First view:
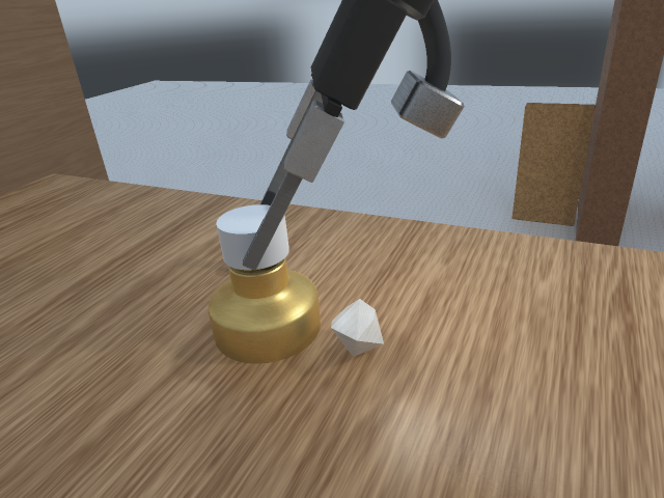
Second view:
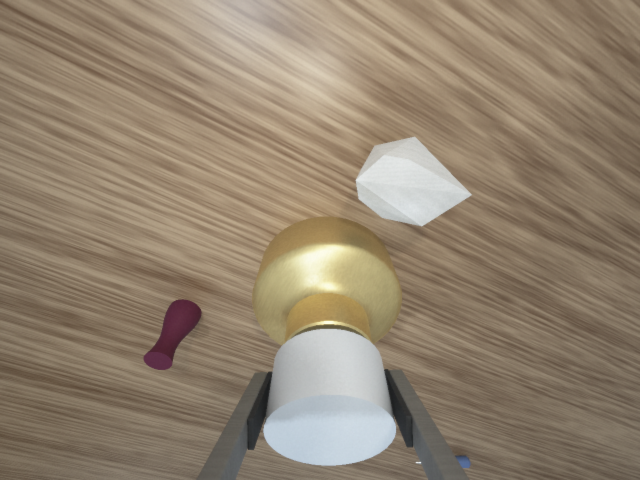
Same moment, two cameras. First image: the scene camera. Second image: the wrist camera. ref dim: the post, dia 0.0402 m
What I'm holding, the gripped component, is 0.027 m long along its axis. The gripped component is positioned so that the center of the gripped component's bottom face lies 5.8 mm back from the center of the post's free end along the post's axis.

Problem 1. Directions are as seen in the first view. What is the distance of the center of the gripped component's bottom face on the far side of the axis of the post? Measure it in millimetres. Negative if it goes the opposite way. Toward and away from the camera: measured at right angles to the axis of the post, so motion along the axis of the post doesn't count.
0
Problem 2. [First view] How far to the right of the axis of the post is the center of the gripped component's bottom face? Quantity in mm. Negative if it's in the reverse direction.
0
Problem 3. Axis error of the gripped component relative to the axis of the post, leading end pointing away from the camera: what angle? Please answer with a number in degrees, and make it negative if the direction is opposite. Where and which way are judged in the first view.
0
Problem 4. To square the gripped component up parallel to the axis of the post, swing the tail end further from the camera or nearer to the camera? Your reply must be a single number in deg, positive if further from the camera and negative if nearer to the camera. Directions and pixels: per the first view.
0
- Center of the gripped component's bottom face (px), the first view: (256, 253)
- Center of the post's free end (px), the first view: (257, 260)
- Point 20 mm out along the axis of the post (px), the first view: (253, 235)
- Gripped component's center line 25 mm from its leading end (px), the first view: (251, 220)
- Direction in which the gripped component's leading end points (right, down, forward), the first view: [0.07, 0.88, 0.48]
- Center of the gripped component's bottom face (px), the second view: (327, 366)
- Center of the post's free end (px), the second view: (328, 355)
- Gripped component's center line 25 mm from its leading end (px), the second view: (329, 428)
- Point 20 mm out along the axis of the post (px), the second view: (329, 399)
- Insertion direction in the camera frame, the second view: [0.00, -0.50, 0.86]
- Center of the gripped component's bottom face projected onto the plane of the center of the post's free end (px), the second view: (327, 354)
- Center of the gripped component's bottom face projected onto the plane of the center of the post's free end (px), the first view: (257, 260)
